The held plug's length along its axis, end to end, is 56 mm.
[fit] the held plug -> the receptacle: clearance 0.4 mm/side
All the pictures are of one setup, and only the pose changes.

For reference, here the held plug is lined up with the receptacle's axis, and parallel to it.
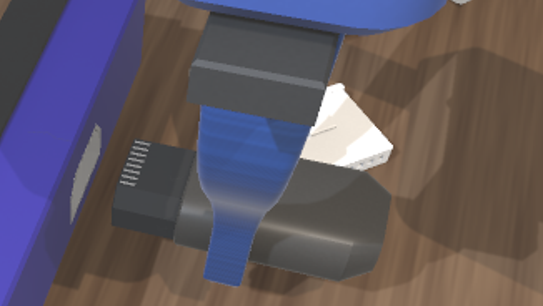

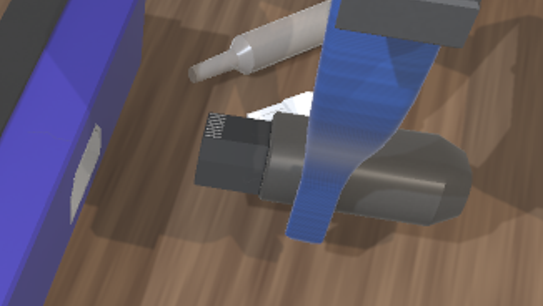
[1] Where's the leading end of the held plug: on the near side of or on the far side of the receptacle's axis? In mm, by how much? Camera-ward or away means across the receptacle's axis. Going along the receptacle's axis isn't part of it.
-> 8.9 mm to the far side
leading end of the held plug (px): (202, 144)
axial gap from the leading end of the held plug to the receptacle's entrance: 23.6 mm
